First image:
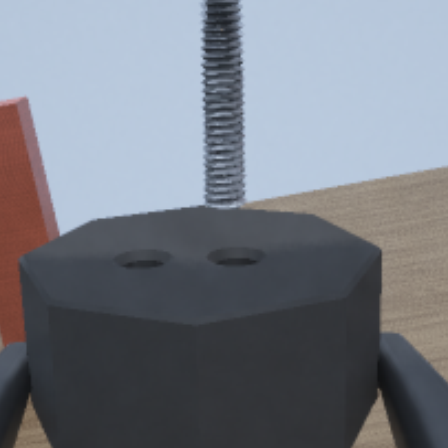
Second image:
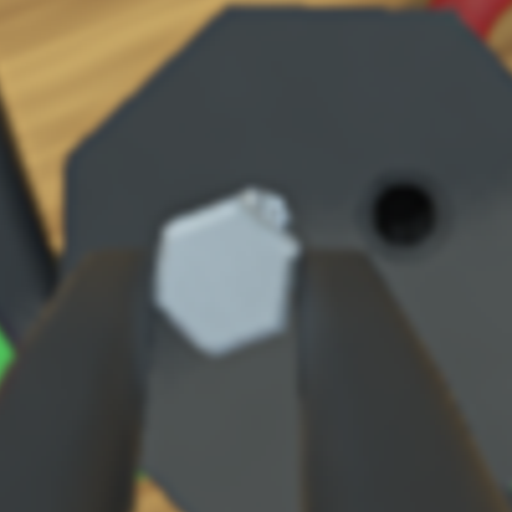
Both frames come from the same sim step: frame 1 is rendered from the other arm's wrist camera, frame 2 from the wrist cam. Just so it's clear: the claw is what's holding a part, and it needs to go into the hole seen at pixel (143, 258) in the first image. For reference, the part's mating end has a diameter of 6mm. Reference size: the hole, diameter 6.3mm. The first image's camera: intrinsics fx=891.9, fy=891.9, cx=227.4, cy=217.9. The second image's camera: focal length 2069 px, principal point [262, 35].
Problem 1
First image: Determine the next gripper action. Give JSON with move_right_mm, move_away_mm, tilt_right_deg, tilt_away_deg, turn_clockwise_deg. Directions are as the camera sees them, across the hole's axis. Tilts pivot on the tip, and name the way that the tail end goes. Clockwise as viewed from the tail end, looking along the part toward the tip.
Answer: {"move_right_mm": -12.1, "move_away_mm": 5.5, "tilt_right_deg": -1, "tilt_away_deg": 1, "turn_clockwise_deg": 0}
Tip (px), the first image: [225, 204]
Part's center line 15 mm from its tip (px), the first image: [223, 97]
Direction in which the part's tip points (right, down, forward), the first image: [0.01, 0.96, 0.28]
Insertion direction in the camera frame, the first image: [0.02, 0.96, 0.27]
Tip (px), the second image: [256, 224]
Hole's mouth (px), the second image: [404, 216]
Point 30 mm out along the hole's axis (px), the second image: [414, 254]
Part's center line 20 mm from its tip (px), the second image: [242, 248]
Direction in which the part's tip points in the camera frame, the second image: [0.05, -0.01, 1.00]
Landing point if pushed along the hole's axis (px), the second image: [261, 213]
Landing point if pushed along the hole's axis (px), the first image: [226, 267]
